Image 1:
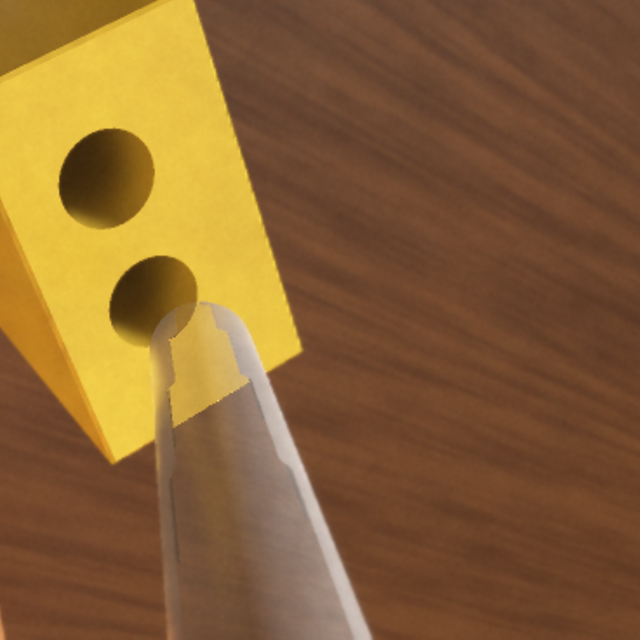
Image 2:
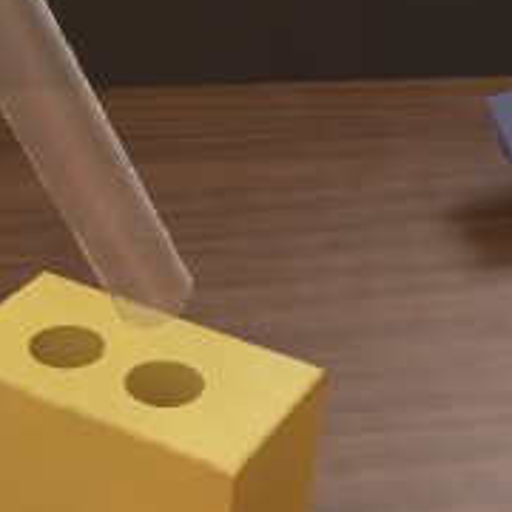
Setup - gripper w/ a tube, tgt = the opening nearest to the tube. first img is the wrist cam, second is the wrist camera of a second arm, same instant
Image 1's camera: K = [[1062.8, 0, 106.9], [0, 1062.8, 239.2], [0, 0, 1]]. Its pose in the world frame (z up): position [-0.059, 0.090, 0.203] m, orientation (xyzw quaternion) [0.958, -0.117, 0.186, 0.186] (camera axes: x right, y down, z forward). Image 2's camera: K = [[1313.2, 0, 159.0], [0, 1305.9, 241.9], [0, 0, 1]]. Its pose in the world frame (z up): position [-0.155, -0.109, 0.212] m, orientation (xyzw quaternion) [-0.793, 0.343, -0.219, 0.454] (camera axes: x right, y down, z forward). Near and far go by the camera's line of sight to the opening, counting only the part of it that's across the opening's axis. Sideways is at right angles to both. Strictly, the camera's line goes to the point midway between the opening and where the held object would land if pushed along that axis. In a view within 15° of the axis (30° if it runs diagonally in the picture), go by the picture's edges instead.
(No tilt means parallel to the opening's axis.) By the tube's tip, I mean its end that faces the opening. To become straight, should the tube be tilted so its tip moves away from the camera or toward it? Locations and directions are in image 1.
It should be tilted so its tip moves toward the camera.
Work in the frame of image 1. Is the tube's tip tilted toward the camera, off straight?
No.
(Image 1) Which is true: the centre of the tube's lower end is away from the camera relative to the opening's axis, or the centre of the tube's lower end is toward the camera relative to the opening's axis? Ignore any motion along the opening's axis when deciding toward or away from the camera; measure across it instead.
toward
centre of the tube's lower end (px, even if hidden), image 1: (200, 349)
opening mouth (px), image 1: (154, 302)
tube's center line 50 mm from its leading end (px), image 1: (238, 517)
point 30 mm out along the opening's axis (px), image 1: (258, 388)
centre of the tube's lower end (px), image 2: (158, 301)
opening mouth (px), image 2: (164, 383)
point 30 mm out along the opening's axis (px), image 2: (170, 240)
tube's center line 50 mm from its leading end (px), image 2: (32, 73)
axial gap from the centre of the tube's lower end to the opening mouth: 18.1 mm
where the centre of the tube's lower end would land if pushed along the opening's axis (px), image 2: (154, 385)
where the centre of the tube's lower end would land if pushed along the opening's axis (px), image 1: (143, 300)
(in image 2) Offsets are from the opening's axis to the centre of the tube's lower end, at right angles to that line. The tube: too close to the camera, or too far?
Too close
